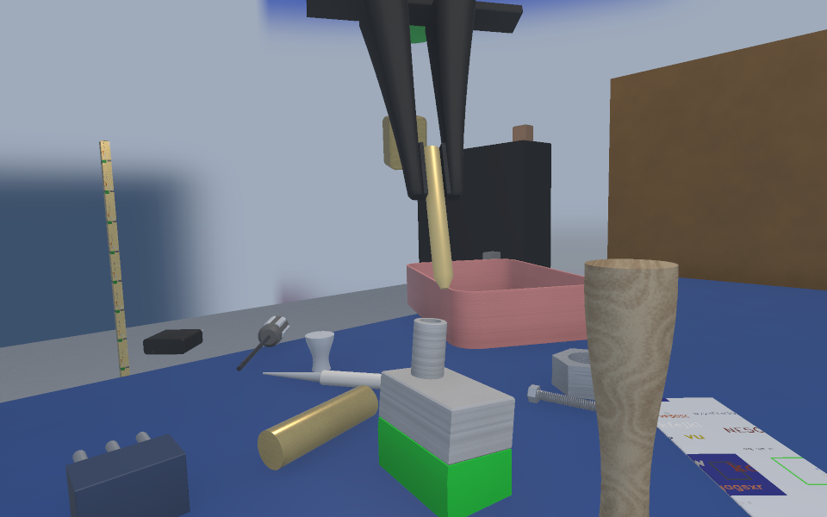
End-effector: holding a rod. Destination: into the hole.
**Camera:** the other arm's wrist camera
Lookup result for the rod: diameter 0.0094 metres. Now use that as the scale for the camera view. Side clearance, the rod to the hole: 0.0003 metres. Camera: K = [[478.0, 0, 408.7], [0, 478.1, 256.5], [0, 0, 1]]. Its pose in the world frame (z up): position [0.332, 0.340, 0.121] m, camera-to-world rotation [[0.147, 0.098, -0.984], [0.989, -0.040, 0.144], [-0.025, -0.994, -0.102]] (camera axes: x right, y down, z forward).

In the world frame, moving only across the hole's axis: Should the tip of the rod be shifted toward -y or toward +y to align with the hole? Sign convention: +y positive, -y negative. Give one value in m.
-0.007
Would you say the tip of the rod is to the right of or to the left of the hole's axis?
right
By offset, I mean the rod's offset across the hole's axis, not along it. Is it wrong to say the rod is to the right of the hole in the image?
No
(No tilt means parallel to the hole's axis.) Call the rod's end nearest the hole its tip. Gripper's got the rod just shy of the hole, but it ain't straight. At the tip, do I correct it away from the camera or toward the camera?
Away
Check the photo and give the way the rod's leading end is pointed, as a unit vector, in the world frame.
[0.41, 0.00, -0.91]
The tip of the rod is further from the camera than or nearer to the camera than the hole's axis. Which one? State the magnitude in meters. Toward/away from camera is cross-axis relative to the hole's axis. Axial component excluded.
Can't tell exactly from this view: somewhere between 0.000 m and 0.011 m further. I'd look again from closer, or from another side.
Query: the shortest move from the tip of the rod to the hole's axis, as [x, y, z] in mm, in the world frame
[3.4, -6.5, 0.7]
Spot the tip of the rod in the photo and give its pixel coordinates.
(444, 288)
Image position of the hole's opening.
(430, 320)
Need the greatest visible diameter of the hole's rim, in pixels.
21
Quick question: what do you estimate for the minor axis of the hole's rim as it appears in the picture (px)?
4
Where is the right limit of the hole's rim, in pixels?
(441, 321)
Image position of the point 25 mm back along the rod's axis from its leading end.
(439, 238)
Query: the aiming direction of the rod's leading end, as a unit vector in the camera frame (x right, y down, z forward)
[0.08, 0.95, -0.31]
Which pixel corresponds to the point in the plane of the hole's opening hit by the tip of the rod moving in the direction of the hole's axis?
(442, 319)
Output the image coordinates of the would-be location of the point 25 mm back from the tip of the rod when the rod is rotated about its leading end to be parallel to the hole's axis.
(448, 235)
